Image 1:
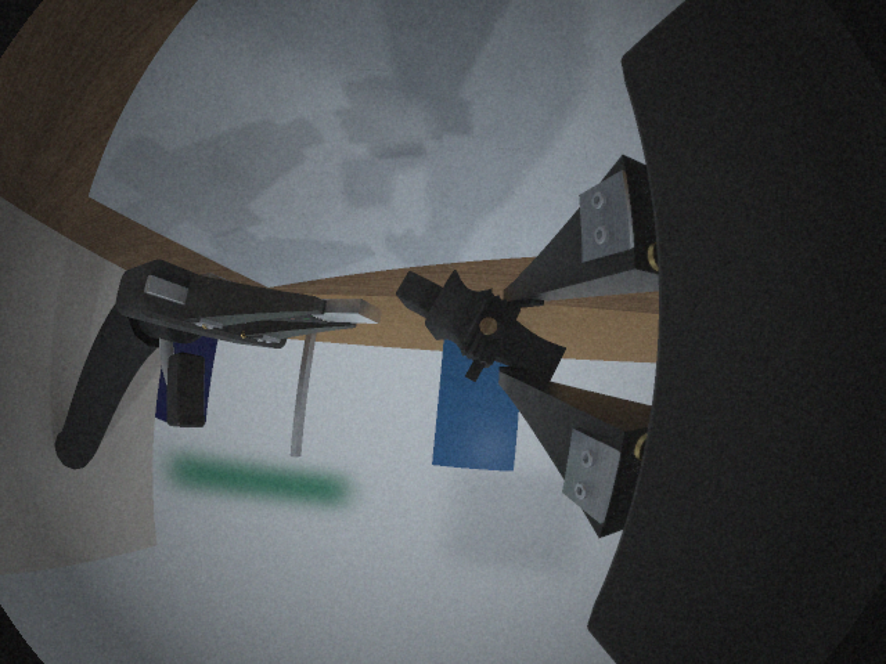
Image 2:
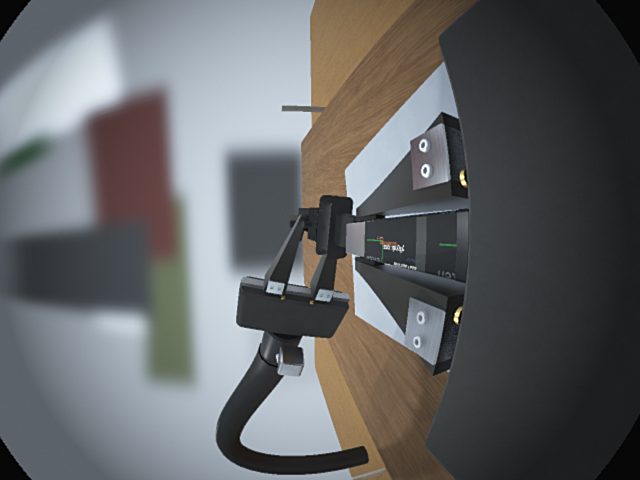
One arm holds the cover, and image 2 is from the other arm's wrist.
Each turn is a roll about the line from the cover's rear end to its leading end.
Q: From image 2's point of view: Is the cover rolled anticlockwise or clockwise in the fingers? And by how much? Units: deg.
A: 10.6° anticlockwise

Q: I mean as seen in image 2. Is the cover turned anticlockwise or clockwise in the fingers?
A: Anticlockwise

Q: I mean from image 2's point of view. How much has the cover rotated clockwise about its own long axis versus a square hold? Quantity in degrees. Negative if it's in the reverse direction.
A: -10.6
